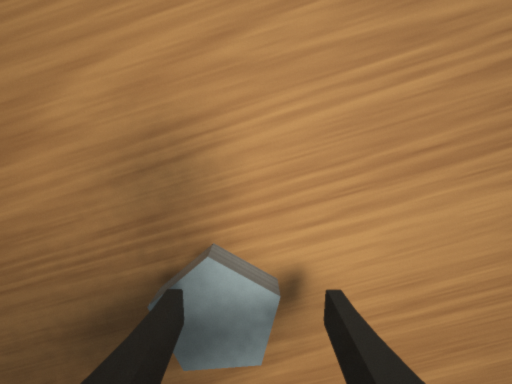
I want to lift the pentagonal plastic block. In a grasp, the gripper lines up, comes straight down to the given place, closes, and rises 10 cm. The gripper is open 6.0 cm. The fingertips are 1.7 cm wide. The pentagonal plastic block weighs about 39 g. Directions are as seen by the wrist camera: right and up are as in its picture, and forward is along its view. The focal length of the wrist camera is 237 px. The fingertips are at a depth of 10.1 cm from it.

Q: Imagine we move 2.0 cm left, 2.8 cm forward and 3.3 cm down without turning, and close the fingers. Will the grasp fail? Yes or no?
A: No
